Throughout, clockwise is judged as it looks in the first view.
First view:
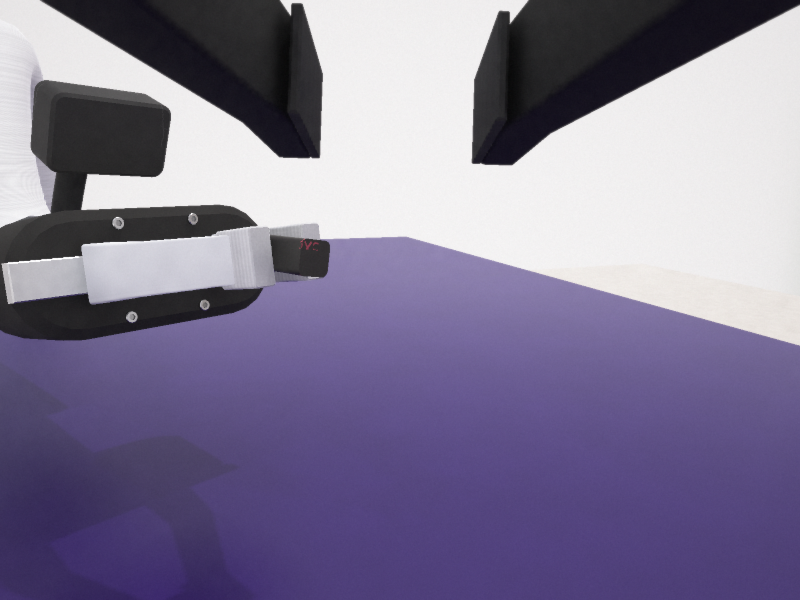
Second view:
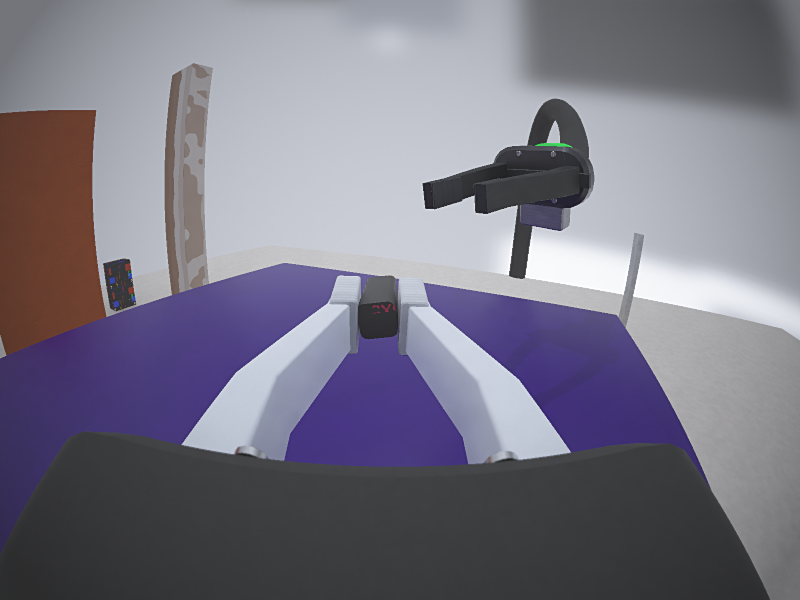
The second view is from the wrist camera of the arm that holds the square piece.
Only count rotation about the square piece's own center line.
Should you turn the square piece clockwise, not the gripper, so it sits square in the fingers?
No
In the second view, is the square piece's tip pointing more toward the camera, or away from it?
Away
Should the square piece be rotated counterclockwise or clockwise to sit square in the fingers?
Counterclockwise
